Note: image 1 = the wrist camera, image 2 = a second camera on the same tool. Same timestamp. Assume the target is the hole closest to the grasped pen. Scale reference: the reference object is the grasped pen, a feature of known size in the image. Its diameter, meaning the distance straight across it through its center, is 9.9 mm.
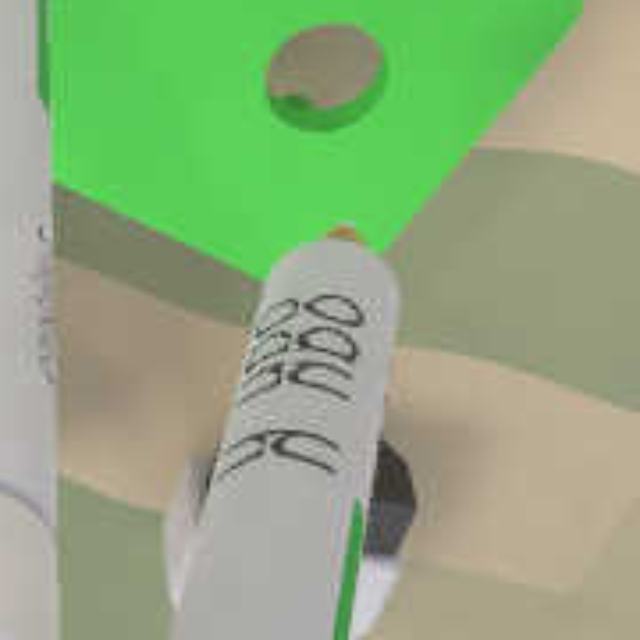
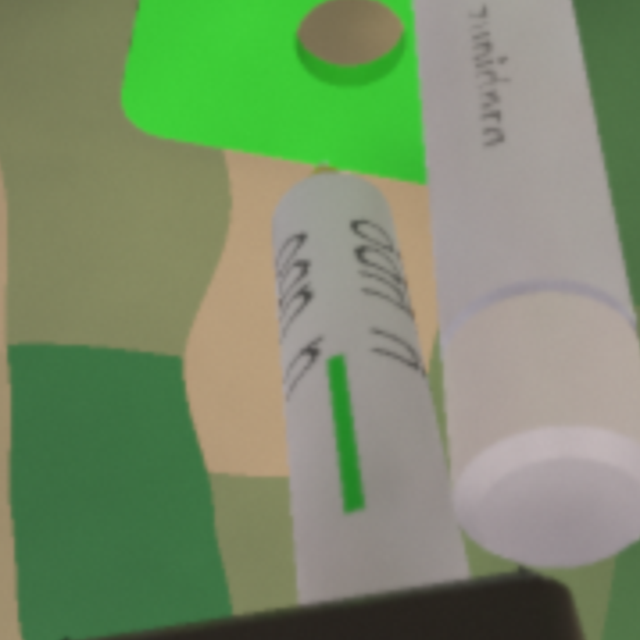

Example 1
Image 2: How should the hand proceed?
Swing the grasped pen's rear end 3.2° left and 14.6° to the far side, pivoting on its leading end. Shift the grasped pen 2.7 mm right. Then slide it straight in.
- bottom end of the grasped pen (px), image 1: (346, 225)
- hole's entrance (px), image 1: (325, 78)
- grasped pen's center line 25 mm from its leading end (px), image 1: (312, 386)
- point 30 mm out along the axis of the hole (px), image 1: (374, 282)
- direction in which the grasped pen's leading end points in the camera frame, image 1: [0.27, -0.56, 0.78]
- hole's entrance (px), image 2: (350, 42)
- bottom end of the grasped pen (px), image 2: (323, 167)
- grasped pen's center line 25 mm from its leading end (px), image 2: (342, 300)
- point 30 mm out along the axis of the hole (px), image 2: (356, 248)
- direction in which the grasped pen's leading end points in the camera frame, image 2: [0.00, -0.46, 0.89]
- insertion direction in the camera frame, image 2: [0.04, -0.67, 0.74]
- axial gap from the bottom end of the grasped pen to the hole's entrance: 18.5 mm
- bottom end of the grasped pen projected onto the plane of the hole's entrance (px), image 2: (322, 46)
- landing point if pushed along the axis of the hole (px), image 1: (319, 106)

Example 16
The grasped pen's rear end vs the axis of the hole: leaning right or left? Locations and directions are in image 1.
left

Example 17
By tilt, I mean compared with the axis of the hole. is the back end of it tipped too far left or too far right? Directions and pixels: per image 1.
left
